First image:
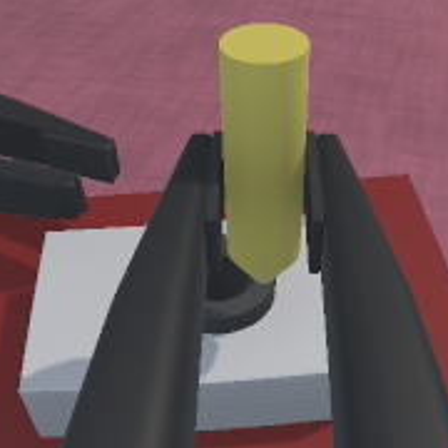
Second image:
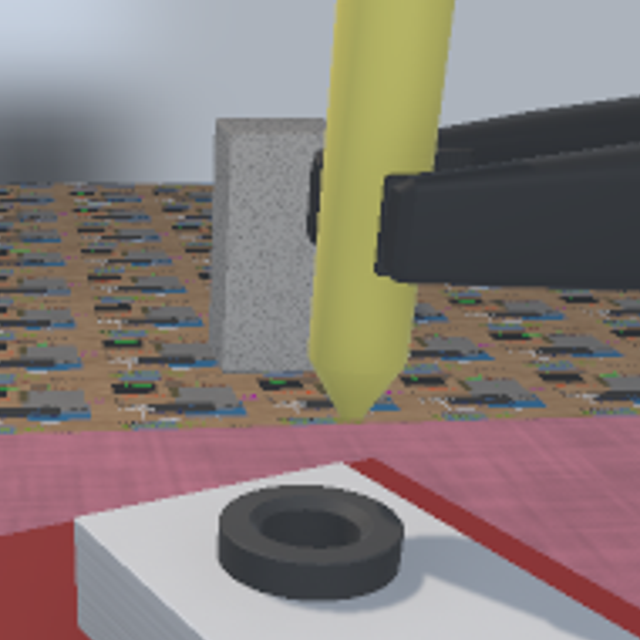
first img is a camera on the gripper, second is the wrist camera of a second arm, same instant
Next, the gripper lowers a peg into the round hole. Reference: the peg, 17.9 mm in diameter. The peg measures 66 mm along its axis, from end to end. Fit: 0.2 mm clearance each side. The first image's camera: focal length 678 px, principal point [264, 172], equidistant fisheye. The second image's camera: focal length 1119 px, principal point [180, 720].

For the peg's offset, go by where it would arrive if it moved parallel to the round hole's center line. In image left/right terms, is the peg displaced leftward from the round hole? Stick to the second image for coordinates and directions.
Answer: No
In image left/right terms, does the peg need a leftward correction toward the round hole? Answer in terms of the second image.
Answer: Yes
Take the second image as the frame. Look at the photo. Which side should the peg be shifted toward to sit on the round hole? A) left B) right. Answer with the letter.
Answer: A
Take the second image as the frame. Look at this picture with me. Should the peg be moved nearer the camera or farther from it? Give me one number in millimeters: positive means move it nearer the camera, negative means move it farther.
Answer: +19 mm
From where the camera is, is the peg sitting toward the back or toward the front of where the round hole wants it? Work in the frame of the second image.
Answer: back
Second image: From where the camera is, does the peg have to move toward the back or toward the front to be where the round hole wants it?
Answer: front
